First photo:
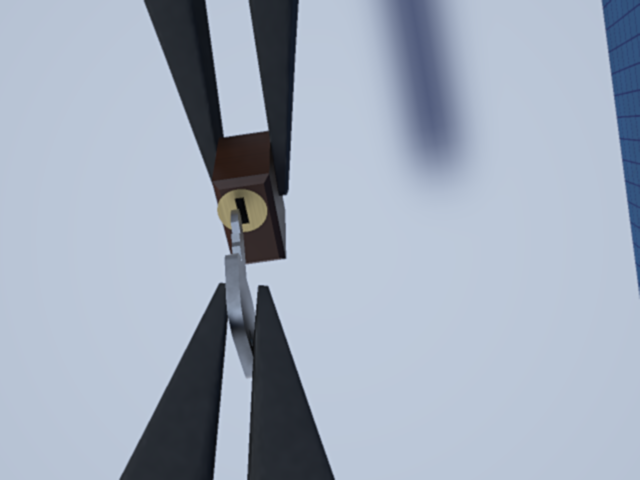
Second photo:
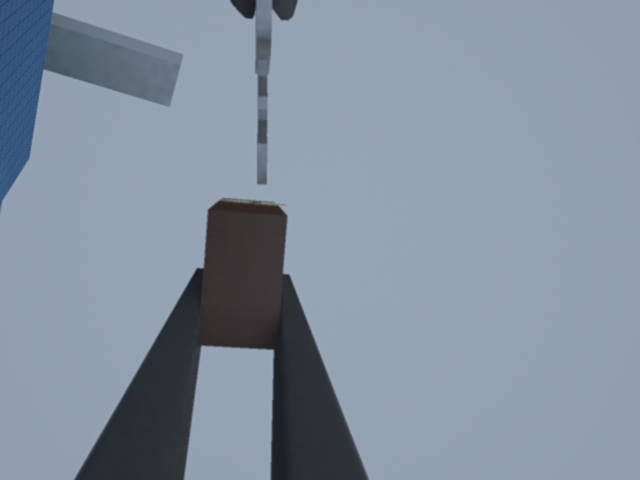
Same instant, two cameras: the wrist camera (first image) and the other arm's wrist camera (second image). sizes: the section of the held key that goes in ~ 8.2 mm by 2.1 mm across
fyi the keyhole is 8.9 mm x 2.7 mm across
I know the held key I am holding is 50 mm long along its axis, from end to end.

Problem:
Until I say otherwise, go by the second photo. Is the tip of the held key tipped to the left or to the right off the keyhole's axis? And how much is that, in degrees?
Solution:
4° right

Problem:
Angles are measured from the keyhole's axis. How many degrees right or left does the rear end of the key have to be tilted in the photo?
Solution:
4° right.

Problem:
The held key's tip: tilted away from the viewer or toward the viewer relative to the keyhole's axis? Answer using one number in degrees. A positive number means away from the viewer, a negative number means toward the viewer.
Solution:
-8

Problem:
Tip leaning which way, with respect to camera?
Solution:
Toward the camera.

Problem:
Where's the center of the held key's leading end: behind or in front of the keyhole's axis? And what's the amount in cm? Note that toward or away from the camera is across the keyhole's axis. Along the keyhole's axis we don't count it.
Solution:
0.22 cm in front

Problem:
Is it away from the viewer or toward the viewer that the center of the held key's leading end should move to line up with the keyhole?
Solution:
away

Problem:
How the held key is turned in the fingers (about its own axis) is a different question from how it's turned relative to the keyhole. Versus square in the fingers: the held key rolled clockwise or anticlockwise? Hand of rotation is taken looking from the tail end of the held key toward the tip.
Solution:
anticlockwise
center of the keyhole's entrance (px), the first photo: [242, 210]
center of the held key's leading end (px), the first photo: [235, 212]
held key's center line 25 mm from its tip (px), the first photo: [240, 275]
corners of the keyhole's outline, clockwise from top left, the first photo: [234, 198], [243, 197], [249, 223], [240, 224]
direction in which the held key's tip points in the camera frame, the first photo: [-0.14, -0.66, 0.74]
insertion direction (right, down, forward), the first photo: [-0.05, -0.56, 0.83]
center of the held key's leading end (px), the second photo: [261, 183]
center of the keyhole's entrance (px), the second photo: [254, 202]
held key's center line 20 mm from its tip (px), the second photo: [262, 92]
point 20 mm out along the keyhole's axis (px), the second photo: [262, 110]
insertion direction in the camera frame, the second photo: [-0.08, 0.99, 0.08]
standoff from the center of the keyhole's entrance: 0.42 cm
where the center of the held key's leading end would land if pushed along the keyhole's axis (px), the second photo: [260, 203]
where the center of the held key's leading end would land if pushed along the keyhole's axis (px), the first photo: [236, 205]
